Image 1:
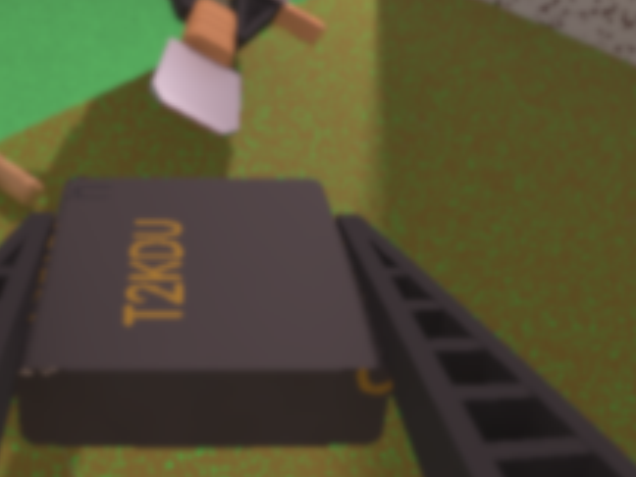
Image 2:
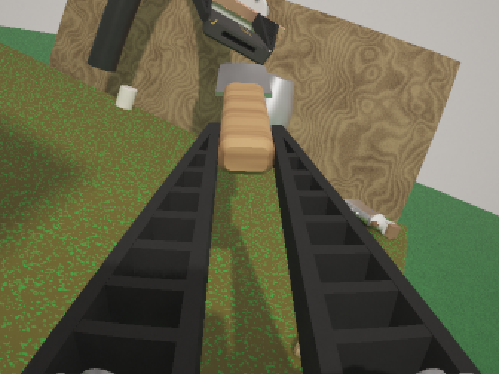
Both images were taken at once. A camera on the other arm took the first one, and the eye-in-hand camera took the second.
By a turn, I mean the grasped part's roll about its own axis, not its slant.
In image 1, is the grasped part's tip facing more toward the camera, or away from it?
toward

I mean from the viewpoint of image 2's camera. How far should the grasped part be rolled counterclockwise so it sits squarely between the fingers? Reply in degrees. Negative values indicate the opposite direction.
0
